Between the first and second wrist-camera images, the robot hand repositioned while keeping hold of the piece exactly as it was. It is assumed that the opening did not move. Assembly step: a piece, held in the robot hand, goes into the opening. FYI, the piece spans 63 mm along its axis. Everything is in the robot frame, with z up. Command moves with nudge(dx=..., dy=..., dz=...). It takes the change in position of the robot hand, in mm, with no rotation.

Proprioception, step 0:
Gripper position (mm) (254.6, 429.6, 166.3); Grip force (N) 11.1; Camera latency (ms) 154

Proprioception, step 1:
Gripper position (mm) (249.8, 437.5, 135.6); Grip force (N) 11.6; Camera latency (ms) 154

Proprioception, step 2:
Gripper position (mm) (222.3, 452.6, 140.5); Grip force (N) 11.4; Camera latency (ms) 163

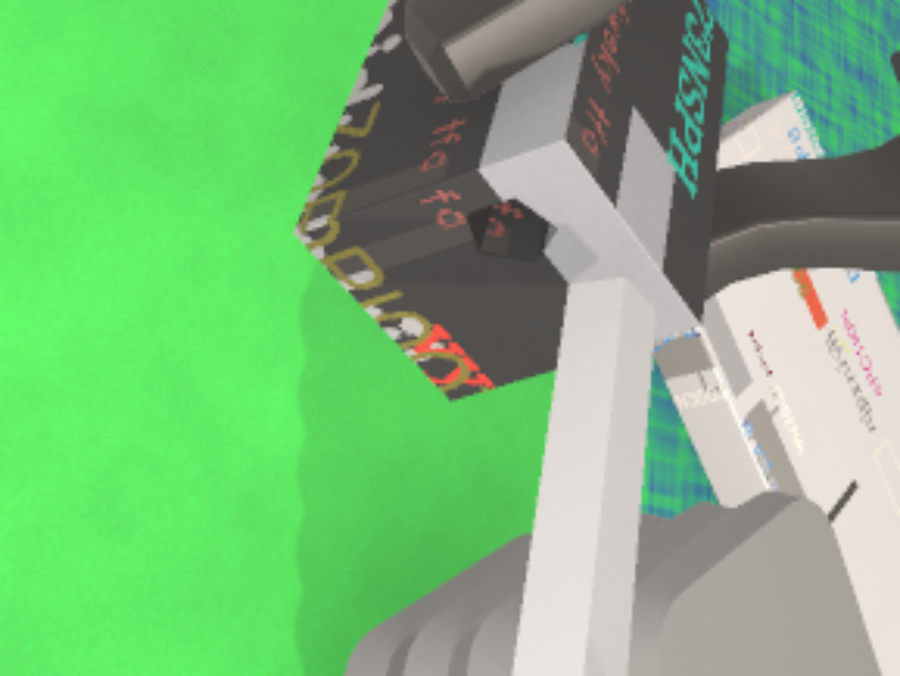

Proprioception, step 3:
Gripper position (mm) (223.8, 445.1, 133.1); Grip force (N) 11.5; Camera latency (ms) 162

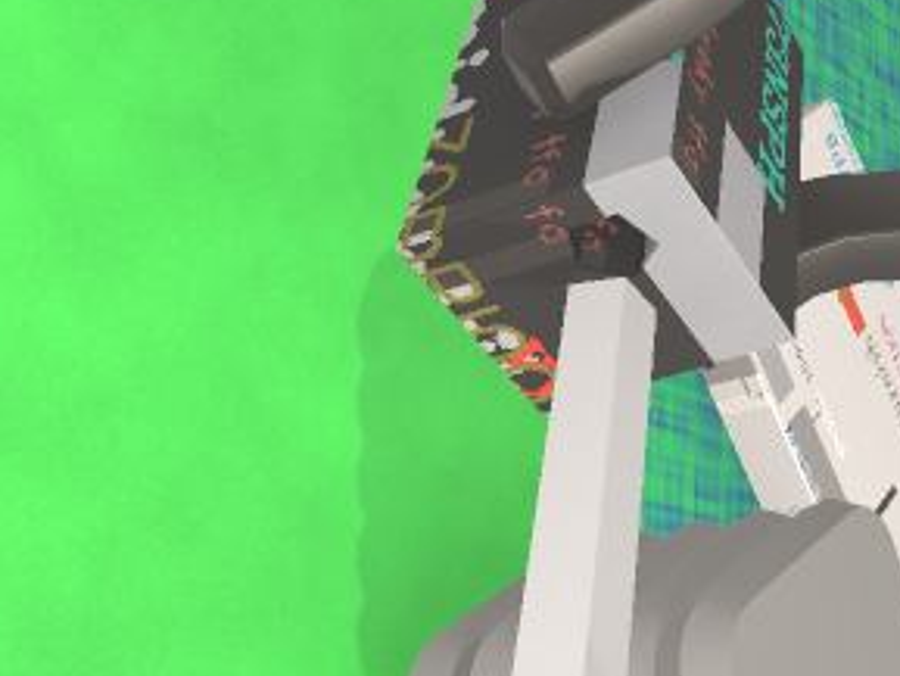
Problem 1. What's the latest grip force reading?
11.5 N
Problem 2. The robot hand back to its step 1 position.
nudge(dx=26.0, dy=-7.6, dz=2.5)
